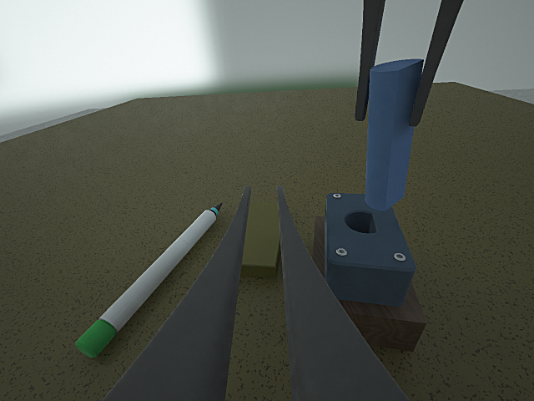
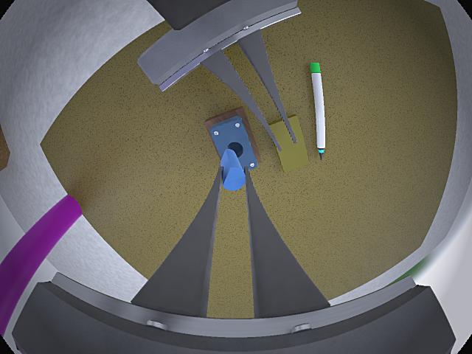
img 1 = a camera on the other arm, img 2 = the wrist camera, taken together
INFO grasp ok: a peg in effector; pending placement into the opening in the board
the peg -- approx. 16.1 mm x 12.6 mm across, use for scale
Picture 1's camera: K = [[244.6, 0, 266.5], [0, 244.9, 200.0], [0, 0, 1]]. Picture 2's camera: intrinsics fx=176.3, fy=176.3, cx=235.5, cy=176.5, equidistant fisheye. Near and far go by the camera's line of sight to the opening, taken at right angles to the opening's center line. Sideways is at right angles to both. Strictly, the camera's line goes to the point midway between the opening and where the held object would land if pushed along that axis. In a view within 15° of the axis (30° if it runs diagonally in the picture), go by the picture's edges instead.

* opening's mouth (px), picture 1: (363, 220)
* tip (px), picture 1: (384, 199)
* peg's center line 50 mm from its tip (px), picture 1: (396, 75)
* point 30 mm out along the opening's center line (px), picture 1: (373, 161)
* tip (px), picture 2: (227, 157)
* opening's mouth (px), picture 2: (234, 150)
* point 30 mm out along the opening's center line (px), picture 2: (235, 162)
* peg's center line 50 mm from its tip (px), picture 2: (232, 177)
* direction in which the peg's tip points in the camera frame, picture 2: [-0.11, -0.37, 0.92]
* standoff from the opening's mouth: 12 mm
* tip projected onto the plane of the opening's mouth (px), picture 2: (227, 152)
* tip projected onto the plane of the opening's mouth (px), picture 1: (379, 222)
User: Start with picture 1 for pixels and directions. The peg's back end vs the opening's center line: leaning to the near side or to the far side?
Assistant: near side
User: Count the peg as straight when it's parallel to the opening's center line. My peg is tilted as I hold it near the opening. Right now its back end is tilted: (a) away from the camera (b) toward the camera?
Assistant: b
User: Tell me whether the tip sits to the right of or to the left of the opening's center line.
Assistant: right
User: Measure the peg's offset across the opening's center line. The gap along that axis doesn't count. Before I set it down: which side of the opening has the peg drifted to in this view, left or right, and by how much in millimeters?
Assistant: Right, 7 millimeters
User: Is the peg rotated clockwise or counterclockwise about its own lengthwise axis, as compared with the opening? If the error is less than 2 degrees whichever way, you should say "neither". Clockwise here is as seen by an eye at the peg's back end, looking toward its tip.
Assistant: clockwise
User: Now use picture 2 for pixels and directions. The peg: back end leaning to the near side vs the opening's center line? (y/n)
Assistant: yes
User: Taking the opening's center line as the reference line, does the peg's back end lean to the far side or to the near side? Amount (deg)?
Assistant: near side, 6 degrees
